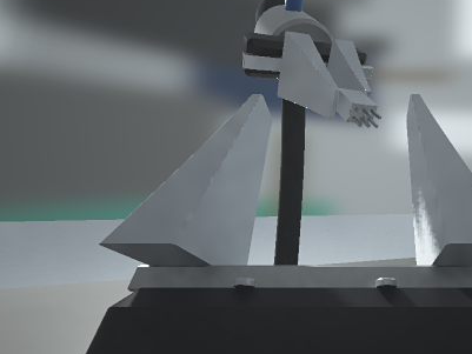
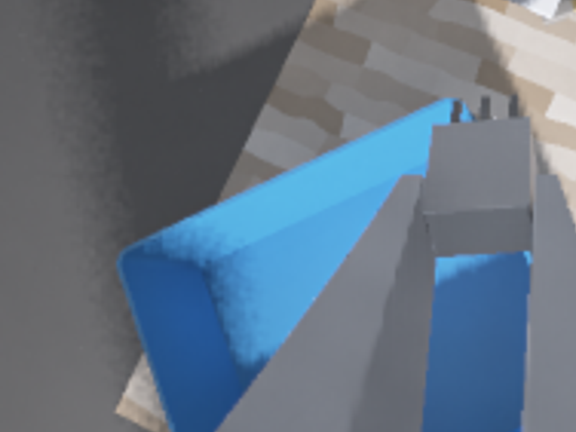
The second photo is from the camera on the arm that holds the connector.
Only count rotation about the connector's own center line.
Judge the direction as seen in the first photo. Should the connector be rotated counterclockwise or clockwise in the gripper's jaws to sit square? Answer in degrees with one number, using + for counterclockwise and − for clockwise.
5
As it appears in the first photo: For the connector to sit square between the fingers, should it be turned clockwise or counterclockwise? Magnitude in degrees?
counterclockwise, 5°
